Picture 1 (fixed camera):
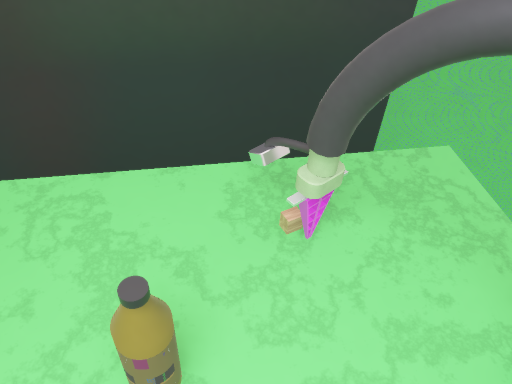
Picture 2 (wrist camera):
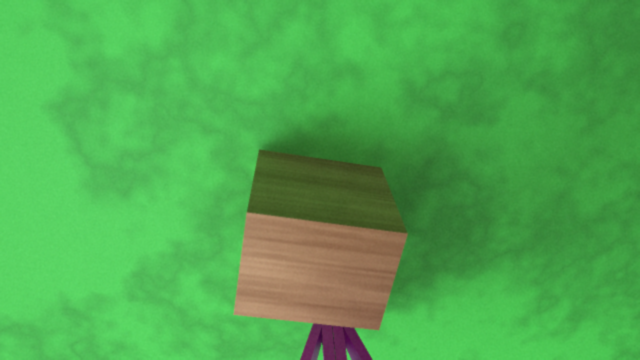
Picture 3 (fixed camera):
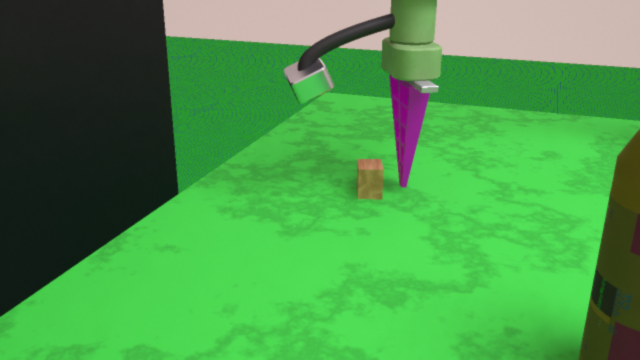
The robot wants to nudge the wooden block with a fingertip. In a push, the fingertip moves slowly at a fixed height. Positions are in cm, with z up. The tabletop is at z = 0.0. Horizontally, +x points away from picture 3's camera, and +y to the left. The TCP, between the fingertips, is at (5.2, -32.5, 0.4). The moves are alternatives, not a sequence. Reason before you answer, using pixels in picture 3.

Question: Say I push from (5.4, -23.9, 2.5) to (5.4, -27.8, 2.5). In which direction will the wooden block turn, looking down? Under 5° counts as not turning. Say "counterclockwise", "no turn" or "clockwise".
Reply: Center of mass: (369, 178)
Path: (324, 166) to (360, 167)
Looking along the push, its line passes 1.4 cm left of the center of mass.
Pushing on the left turns it clockwise.
Answer: clockwise

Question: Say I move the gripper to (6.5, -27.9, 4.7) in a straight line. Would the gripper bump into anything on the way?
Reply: Path of the gripper's tip: (402, 185) to (360, 144)
Height above the table: 0.4 cm to 4.7 cm
After 3.1 cm, a finger hits the wooden block at (380, 159).
Answer: Yes

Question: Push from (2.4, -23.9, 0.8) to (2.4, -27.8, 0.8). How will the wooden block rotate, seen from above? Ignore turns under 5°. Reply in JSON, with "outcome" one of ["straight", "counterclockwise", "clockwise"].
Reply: Center of mass: (369, 178)
Path: (324, 191) to (361, 192)
Looking along the push, its line passes 1.6 cm right of the center of mass.
Pushing on the right turns it counterclockwise.
Answer: {"outcome": "counterclockwise"}
